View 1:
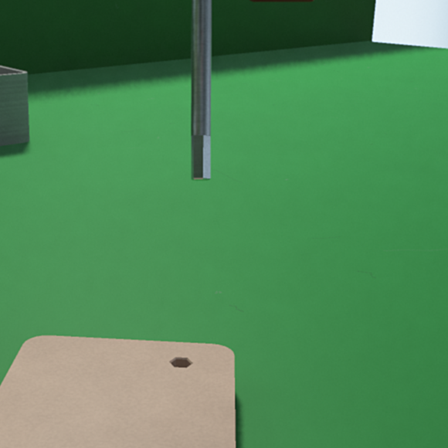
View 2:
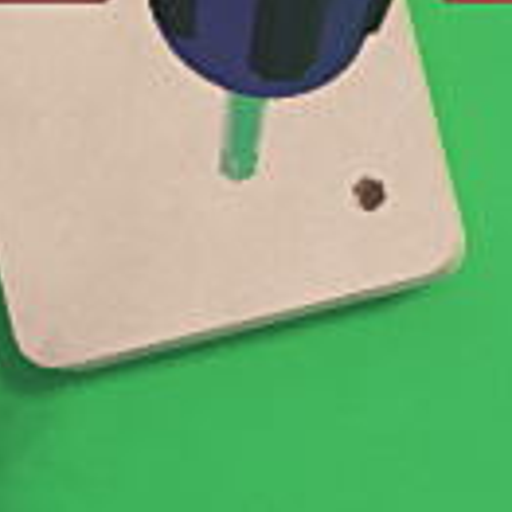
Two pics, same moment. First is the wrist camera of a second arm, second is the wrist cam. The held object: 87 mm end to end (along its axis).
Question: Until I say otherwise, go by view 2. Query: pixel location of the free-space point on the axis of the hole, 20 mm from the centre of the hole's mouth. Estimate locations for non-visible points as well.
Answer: (333, 170)
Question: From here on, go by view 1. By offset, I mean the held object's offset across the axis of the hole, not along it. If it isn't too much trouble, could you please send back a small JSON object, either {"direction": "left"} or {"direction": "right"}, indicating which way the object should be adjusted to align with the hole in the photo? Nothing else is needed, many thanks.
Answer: {"direction": "left"}
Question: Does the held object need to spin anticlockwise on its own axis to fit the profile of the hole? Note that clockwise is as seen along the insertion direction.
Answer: yes
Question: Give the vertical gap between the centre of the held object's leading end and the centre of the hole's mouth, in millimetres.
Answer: 49
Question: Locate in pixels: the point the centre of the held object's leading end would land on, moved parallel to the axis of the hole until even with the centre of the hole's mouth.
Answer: (194, 372)
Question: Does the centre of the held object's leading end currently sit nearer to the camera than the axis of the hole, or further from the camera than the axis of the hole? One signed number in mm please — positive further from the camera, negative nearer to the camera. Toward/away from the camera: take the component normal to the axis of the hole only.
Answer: -5
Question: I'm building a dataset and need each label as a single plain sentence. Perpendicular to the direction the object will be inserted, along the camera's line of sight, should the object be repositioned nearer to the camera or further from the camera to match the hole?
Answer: It should be repositioned further from the camera.
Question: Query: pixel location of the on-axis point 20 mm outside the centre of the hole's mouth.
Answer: (182, 289)
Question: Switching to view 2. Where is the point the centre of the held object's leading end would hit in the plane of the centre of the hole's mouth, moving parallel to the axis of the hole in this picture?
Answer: (342, 226)
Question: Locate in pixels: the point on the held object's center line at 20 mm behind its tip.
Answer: (245, 107)
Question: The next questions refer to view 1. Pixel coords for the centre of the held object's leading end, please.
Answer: (200, 180)
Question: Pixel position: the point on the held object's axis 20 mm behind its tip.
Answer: (201, 93)
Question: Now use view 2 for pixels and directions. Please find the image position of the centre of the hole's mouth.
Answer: (367, 194)
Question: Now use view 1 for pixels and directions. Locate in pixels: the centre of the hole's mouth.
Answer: (181, 362)
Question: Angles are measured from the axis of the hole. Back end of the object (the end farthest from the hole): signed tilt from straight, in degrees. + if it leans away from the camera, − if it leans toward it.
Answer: 21°
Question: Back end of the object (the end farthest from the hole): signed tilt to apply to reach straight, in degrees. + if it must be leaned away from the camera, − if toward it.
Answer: -21°
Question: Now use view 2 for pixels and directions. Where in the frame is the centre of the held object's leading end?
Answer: (236, 164)
